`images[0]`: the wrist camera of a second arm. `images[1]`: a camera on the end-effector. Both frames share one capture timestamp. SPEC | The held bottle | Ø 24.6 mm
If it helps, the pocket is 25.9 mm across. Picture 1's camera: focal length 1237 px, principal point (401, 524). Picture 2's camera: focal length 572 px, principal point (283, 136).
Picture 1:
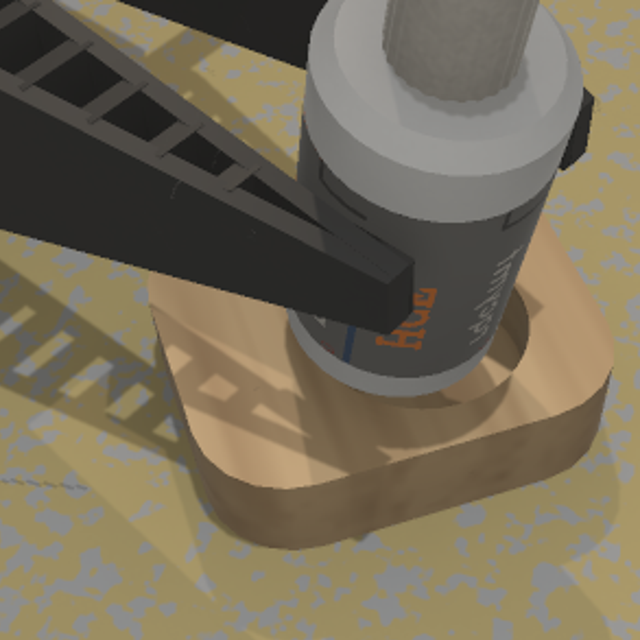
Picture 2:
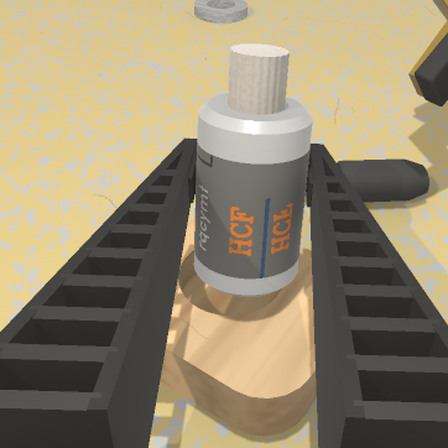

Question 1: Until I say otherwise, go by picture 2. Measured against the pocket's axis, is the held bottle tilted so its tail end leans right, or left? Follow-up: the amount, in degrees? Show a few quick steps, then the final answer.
Bottom at (245, 270)
50 mm back along its center line: (258, 66)
If it were straight, that would be at (249, 82)
The difference has a component of 9.7 px right
At about 4.99 px/mm, that's 9.7 / 4.99 = 1.9 mm
Its tail end leans asin(1.9 / 50) = 2° that way, so its bottom points left
=> 2° right
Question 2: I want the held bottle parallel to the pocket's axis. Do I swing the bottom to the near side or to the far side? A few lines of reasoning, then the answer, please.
If it were straight, the held bottle would be seen about 45° from end-on
It's seen about 56° from end-on
Its tail end leans 56 - 45 = 11° to the far side, so its bottom points to the near side
=> Far side
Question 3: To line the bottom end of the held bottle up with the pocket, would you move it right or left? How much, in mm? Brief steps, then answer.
Bottom at (245, 270), pocket at (231, 273)
Gap along the axis ≈ 3.3 mm
Pushed straight in, it lands at (245, 280)
Its miss has a component of 13.8 px right
Scale that way ≈ 4.12 px/mm
Offset = 13.8 / 4.12 = 3.3 mm
=> 3.3 mm left
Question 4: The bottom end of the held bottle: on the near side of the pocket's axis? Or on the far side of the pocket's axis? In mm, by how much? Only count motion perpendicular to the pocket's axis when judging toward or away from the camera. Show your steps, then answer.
Picture 2: bottom at (245, 270), pocket at (231, 273)
Picture 1: bottom at (390, 313), pocket at (421, 323)
Let g be the gap along the axis, d the offset away from picture 2's camera, and s the offset to the right in picture 2
s ≈ 3.3 mm
In picture 2 it looks 0.7 mm out along the axis: 0.7 g + 0.71 d - 0.01 s = 0.7
In picture 1 it looks 1.1 mm out along the axis: 0.67 g - 0.42 d - 0.62 s = 1.1
Solving: g = 3.3 mm, d = -2.2 mm
=> 2.2 mm to the near side
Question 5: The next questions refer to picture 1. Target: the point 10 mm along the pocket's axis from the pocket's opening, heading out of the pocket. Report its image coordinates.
(423, 263)
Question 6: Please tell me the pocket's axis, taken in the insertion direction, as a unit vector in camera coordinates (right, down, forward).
[0.00, 0.54, 0.84]
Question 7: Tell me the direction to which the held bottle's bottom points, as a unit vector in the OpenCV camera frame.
[-0.14, 0.40, 0.90]
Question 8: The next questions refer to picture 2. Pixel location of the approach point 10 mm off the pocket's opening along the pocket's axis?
(232, 243)
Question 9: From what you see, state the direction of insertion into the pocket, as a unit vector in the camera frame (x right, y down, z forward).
[-0.05, 0.85, 0.53]
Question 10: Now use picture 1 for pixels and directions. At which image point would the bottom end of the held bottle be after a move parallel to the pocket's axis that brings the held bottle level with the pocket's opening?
(390, 332)
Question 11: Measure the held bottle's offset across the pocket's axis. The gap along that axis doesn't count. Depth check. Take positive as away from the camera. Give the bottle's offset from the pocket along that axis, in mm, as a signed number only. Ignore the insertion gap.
-1.4
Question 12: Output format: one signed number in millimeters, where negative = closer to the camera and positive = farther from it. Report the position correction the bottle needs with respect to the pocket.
1.4
